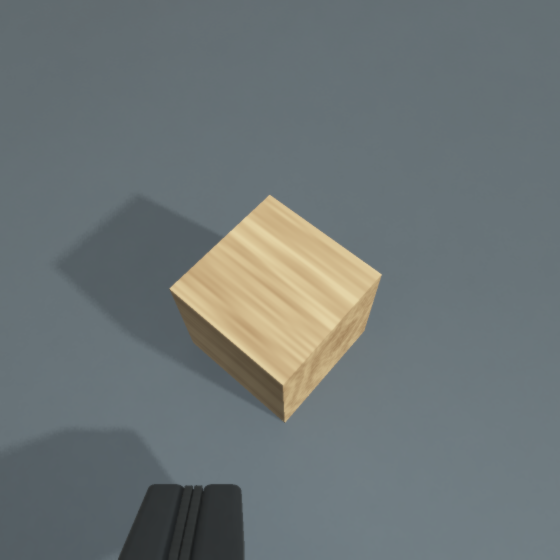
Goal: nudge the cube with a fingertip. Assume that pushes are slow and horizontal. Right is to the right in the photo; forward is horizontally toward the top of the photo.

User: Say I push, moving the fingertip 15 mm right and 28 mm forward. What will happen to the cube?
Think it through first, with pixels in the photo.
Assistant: The push goes from (197, 515) to (294, 342).
In the photo, it goes mostly up.
The center of mass is at (277, 312).
The push's line passes right of the center of mass.
Pushing up, right of the center of mass, turns it counterclockwise.
Answer: It slides, and turns counterclockwise by about 35° (seen from above).
